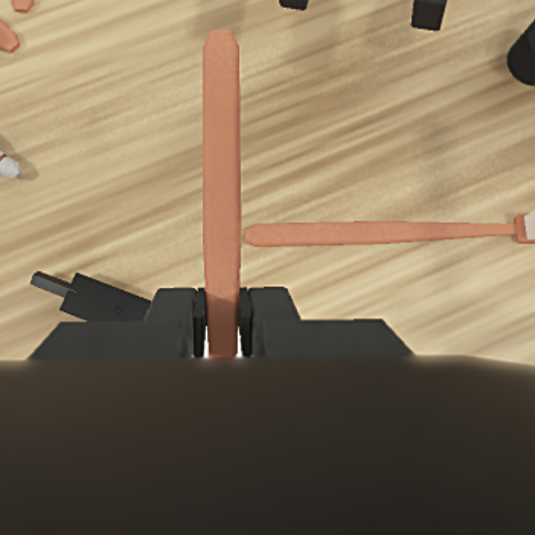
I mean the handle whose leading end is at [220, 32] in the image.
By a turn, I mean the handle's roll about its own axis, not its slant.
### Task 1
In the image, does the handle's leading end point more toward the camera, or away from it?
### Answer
Away
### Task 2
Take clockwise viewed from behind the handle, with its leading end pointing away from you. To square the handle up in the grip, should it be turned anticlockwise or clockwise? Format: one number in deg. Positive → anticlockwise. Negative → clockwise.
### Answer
-6
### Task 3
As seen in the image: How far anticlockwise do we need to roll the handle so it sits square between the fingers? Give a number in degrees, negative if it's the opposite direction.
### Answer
-6
